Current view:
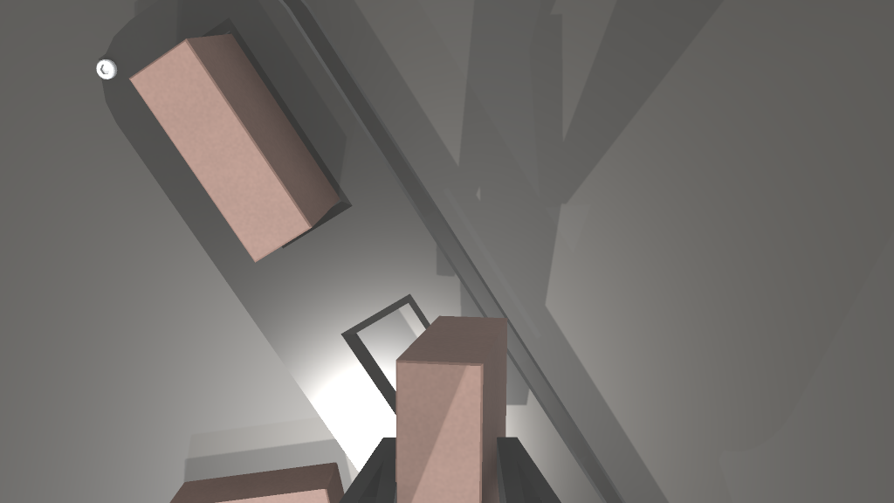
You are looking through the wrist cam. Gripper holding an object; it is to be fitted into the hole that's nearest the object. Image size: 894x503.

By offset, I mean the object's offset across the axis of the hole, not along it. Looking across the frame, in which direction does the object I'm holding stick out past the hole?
To the right.
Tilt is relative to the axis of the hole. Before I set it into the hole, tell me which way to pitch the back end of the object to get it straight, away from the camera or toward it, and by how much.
Away from the camera by 9°
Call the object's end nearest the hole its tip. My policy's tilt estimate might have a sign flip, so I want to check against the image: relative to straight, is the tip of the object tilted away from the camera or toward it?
The tip is tilted away from the camera.
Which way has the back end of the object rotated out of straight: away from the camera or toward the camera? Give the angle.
Toward the camera, 9°
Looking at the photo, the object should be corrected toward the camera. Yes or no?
No
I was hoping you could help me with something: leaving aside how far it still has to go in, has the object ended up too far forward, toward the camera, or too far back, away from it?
forward
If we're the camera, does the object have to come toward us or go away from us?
away from us
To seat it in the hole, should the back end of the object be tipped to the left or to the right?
right
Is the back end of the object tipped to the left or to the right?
left
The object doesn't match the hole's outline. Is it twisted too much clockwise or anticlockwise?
clockwise
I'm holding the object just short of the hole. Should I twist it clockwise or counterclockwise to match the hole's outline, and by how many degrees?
Counterclockwise, 32 degrees.
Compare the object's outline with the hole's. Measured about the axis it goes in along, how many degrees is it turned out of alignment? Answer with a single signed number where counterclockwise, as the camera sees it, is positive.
-32 degrees
